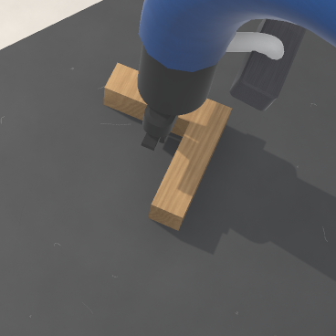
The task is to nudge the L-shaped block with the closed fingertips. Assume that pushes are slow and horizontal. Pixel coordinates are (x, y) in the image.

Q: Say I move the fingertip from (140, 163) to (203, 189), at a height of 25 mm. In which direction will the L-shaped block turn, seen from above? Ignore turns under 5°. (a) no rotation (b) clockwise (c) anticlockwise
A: c
